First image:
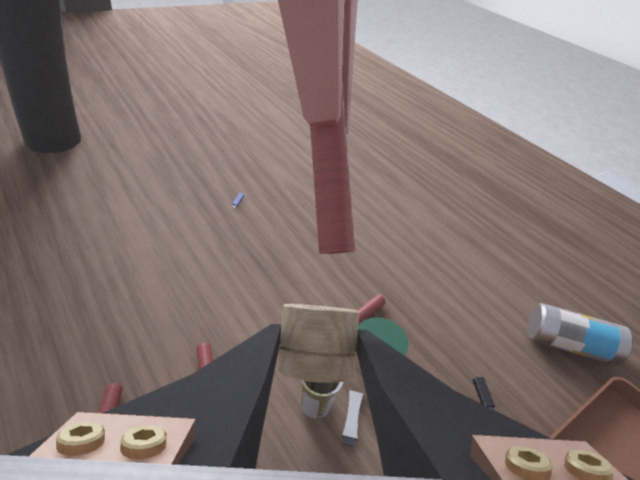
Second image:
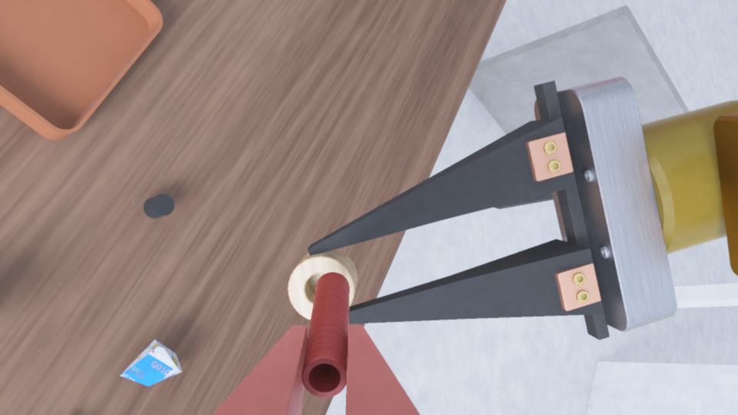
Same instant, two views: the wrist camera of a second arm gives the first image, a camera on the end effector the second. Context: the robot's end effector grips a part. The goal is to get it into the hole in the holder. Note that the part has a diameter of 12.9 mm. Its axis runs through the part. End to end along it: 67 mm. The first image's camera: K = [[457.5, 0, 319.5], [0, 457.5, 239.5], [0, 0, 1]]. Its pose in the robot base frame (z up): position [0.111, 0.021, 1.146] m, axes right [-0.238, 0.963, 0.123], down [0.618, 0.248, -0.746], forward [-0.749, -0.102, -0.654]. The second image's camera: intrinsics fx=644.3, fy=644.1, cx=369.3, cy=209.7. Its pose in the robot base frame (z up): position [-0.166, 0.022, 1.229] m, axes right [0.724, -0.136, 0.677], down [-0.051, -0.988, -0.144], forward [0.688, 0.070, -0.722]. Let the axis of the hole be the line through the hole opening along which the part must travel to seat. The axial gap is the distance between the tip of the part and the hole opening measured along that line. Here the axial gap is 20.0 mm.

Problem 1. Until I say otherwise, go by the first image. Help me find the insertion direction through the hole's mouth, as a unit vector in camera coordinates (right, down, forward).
[-0.09, 0.99, -0.11]
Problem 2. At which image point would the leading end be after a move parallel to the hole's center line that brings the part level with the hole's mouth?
(332, 309)
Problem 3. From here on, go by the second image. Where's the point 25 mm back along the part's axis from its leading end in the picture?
(330, 315)
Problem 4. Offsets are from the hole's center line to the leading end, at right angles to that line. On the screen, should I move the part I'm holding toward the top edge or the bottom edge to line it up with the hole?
bottom
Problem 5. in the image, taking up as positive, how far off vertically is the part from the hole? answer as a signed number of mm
+5.4 mm
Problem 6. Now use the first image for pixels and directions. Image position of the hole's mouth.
(321, 307)
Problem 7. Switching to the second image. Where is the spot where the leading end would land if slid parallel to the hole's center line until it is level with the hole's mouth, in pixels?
(337, 276)
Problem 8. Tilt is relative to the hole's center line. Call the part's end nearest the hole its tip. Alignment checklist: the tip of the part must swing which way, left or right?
right
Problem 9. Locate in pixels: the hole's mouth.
(321, 289)
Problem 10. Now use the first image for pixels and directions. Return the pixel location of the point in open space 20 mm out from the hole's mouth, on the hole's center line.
(326, 253)
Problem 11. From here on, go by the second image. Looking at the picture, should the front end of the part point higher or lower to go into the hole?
lower
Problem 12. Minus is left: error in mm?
6.6 mm
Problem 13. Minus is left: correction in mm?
-6.6 mm
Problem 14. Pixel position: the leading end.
(332, 287)
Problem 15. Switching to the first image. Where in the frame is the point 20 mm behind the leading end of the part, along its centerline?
(332, 196)
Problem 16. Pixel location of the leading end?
(337, 252)
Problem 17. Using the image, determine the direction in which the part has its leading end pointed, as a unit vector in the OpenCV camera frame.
[0.07, 0.99, -0.09]
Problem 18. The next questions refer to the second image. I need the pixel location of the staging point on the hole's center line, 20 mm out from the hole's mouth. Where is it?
(315, 301)
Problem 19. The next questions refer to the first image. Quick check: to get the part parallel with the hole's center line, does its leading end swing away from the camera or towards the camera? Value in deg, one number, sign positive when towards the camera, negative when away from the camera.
1.2
